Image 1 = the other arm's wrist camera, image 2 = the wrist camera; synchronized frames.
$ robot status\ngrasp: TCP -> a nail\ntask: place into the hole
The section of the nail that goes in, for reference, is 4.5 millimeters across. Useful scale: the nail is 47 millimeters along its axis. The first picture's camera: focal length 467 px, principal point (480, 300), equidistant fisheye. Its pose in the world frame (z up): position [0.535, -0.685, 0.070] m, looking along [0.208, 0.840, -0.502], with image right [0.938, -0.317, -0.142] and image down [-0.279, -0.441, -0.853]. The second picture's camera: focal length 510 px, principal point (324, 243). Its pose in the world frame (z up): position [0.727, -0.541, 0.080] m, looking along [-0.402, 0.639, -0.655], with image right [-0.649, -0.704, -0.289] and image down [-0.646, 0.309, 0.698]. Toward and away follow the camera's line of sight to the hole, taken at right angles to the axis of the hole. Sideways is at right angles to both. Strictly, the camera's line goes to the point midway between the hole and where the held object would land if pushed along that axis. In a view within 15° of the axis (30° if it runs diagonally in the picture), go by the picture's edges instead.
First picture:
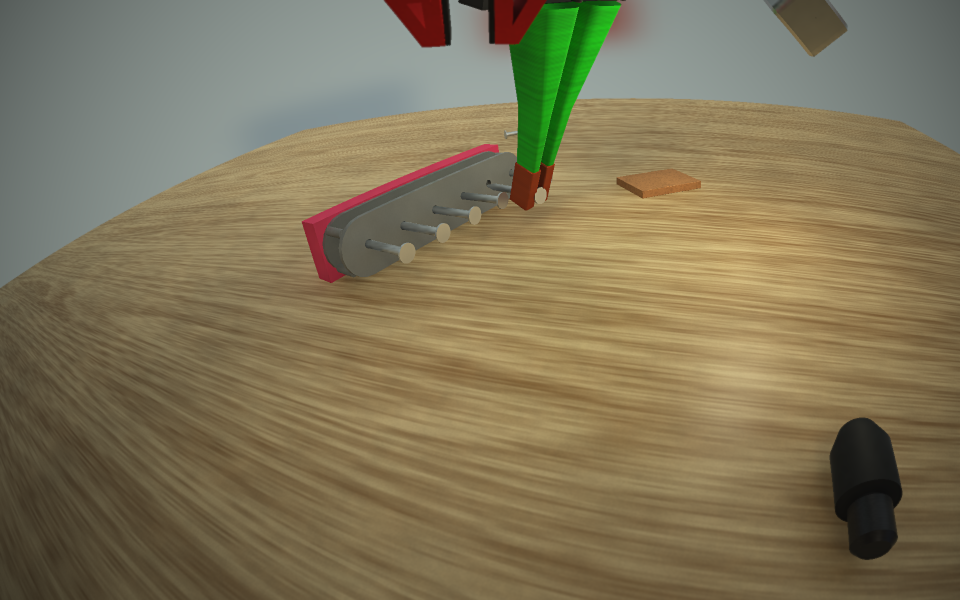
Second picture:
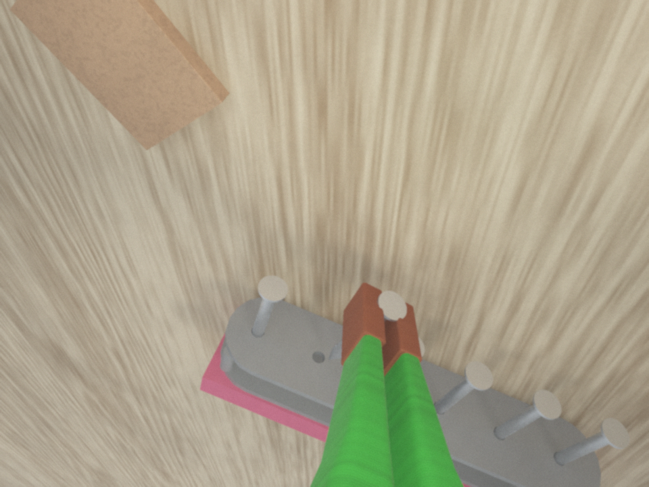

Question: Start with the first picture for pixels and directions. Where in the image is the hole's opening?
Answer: (488, 183)
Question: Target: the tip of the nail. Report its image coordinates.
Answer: (487, 185)
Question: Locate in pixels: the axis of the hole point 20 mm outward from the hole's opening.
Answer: (513, 186)
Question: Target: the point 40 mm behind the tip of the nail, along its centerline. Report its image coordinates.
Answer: (532, 194)
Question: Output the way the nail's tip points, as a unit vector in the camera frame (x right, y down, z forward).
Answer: [-0.64, -0.30, 0.71]
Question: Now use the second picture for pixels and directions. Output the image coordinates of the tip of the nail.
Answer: (329, 359)
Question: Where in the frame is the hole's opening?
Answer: (318, 357)
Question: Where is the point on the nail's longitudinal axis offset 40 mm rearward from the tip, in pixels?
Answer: (381, 314)
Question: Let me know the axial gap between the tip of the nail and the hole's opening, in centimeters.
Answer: 0.19 cm
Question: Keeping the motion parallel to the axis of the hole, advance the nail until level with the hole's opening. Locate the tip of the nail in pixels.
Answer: (327, 361)
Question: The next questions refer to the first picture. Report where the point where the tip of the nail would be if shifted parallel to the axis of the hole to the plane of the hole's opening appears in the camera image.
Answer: (484, 185)
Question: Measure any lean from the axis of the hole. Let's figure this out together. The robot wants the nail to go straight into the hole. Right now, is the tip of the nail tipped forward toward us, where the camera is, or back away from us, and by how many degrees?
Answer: Back away from us, 9 degrees.
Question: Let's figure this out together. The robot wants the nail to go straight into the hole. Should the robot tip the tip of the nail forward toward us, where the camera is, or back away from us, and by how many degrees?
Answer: Forward toward us, 9 degrees.
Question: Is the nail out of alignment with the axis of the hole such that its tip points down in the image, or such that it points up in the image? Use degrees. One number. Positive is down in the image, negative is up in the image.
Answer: -3
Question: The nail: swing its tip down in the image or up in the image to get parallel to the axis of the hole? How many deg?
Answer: Down, 3°
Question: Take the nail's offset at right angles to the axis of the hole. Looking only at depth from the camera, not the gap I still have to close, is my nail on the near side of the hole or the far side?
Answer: It's on the near side.
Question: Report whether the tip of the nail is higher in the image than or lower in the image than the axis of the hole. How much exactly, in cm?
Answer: Lower, 0.13 cm
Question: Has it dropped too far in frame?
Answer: Yes
